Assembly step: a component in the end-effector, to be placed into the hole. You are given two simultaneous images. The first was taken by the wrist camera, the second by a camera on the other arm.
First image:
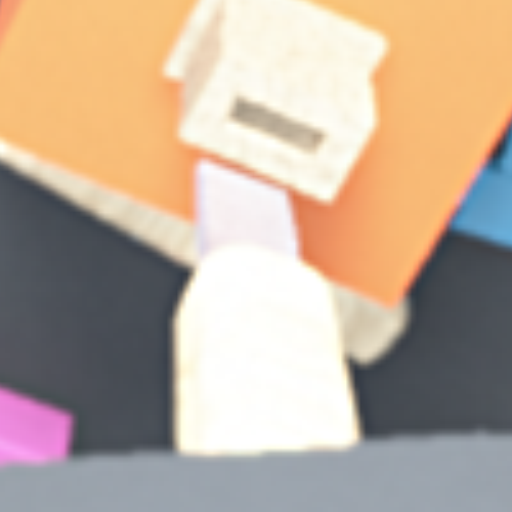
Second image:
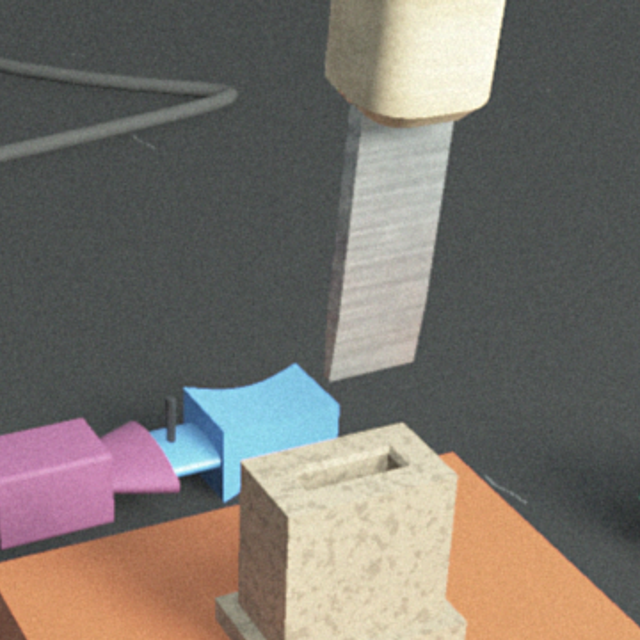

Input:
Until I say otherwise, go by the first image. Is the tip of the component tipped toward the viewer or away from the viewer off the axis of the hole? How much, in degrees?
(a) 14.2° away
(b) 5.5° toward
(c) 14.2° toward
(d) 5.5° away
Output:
d
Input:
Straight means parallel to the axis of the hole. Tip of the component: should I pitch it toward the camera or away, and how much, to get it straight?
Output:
Toward, 5.5°
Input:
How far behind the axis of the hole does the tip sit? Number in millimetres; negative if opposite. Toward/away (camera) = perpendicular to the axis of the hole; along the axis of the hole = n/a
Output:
+1.0
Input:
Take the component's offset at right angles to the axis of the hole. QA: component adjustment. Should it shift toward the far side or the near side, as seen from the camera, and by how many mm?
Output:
Near side, 1.0 mm
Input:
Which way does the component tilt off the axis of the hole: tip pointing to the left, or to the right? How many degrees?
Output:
Left, 2.5°
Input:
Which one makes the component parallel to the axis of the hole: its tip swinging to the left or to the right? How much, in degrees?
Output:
Right, 2.5°
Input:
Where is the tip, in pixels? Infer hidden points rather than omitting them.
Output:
(241,180)
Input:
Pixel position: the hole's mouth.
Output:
(277,130)
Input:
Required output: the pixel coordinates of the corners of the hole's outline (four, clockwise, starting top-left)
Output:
(239,99), (327,137), (313,160), (227,122)
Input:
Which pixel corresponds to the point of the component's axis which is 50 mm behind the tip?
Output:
(263,409)
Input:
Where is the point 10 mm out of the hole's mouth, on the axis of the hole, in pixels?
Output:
(278,170)
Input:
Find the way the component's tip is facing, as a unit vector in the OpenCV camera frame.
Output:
[-0.05, -0.29, 0.96]
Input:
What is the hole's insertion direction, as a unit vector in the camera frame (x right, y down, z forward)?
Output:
[-0.01, -0.38, 0.93]
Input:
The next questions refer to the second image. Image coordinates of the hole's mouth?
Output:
(349,467)
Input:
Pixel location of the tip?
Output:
(368,368)
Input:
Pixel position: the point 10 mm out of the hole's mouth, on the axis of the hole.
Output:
(353,388)
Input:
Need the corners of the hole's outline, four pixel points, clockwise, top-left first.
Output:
(293,471), (388,448), (404,464), (307,487)
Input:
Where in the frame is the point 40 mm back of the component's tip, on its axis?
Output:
(416,10)
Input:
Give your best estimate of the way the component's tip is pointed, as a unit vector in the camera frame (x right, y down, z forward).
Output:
[-0.13, 0.78, 0.61]
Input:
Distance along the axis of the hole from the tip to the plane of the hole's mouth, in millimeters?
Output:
10.2 mm
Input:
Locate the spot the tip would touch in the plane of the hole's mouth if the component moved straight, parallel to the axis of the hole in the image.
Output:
(363,448)
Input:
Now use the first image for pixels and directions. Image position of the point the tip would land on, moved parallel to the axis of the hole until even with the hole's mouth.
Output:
(241,138)
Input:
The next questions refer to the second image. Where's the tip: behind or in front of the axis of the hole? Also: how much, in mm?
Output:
Behind, 4.2 mm
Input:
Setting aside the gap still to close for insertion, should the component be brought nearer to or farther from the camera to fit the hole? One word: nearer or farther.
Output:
nearer
